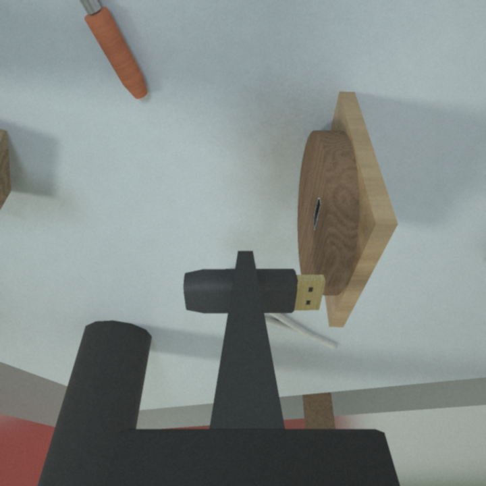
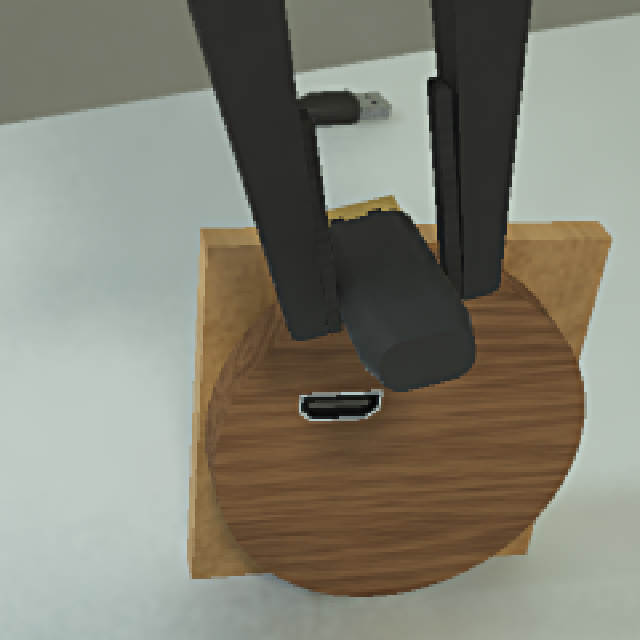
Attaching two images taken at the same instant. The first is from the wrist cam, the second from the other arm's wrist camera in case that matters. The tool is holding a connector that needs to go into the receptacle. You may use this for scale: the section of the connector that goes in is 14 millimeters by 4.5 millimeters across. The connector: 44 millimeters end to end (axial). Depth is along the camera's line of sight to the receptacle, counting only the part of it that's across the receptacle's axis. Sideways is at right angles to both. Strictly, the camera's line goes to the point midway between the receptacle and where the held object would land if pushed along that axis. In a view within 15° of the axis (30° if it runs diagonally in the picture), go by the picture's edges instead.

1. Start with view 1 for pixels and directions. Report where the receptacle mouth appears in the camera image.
(316, 212)

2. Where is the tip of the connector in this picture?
(321, 290)

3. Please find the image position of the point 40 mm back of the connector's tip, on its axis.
(199, 291)

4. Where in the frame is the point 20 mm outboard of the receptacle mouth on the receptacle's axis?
(266, 212)

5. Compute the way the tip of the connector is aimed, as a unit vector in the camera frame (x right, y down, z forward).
[1.00, 0.00, 0.02]

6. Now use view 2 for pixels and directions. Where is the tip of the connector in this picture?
(350, 217)

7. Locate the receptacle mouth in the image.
(339, 406)

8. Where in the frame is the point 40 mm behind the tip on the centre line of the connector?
(418, 344)

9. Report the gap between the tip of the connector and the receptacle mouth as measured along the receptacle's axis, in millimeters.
3 mm

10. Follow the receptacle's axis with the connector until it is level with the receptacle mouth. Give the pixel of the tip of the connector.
(345, 208)

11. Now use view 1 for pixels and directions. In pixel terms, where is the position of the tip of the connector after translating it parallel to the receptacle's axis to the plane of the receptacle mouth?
(331, 291)

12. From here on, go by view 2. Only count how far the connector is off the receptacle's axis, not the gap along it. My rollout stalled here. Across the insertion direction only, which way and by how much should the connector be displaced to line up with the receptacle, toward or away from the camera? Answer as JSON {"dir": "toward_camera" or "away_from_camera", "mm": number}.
{"dir": "away_from_camera", "mm": 35}

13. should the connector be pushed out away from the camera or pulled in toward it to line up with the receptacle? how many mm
pushed out away from the camera, 35 mm

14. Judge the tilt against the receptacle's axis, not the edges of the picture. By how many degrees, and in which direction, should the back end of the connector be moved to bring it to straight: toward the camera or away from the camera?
2°, away from the camera

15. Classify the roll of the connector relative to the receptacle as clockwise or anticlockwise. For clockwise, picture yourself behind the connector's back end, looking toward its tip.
anticlockwise

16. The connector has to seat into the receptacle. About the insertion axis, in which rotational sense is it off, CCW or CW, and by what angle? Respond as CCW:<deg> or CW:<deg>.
CCW:13

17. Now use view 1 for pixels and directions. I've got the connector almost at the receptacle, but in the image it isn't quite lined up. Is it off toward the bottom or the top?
bottom

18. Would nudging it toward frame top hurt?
No
